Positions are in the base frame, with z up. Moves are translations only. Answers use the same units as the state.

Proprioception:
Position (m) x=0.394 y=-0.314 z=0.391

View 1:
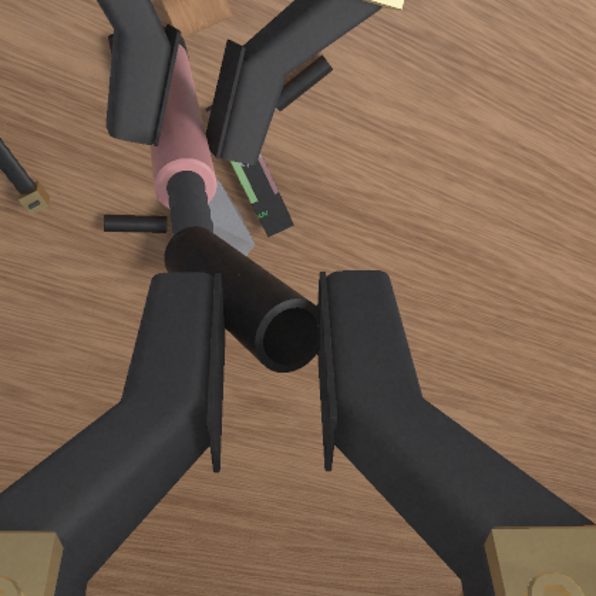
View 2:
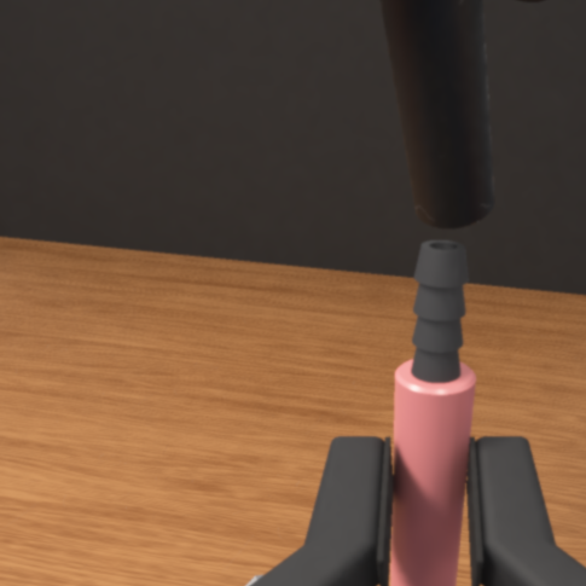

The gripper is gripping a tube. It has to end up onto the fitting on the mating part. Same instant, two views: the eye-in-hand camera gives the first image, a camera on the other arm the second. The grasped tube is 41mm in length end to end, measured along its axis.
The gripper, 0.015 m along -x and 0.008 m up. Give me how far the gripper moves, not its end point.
x=-0.015 y=0.000 z=0.008
